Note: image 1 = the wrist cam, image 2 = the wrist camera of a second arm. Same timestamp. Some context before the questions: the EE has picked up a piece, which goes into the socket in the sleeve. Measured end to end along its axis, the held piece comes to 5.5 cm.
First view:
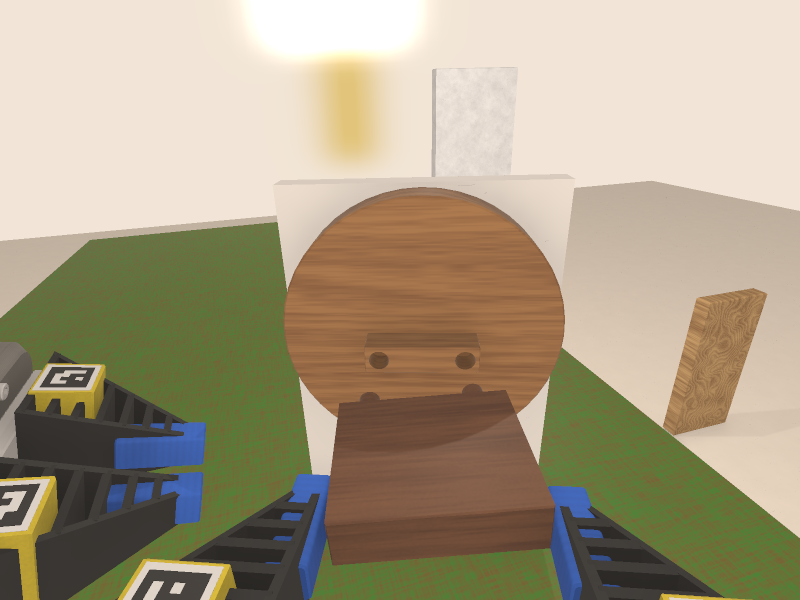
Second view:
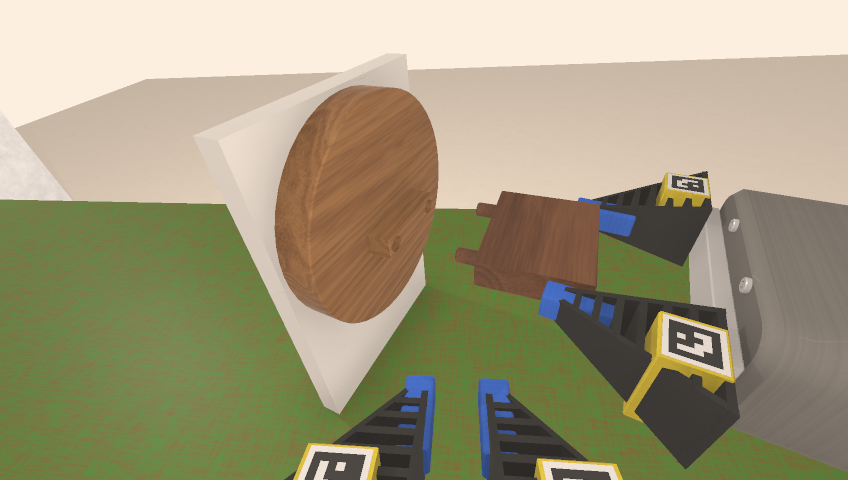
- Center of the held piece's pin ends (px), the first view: (420, 395)
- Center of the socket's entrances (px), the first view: (421, 360)
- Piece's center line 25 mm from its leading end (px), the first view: (428, 446)
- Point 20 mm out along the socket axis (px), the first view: (421, 389)
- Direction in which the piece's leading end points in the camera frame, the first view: [-0.03, -0.41, 0.91]
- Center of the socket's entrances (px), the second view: (413, 223)
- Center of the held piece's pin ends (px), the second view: (467, 230)
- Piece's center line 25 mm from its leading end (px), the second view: (522, 239)
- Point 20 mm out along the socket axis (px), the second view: (449, 232)
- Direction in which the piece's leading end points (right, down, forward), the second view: [-0.93, -0.18, 0.32]
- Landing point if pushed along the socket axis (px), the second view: (412, 216)
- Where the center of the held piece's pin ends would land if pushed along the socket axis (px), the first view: (421, 350)

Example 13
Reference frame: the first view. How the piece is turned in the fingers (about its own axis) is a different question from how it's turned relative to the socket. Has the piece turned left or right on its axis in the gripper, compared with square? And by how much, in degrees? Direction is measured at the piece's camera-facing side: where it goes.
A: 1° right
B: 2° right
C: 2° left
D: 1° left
C

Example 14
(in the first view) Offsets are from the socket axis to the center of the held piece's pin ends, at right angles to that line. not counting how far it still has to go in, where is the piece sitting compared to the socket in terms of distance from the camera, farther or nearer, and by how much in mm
nearer, 4.5 mm

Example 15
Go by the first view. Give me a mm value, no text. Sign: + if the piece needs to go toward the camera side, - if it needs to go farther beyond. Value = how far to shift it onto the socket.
-4.5

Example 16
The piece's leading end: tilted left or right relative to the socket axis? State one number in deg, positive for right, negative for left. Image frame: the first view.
-5

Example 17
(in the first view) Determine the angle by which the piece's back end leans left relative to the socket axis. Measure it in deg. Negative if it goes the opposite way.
-5

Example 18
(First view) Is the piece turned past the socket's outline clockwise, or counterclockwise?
counterclockwise

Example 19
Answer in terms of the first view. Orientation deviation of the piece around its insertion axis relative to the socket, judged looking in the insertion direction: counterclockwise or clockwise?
counterclockwise
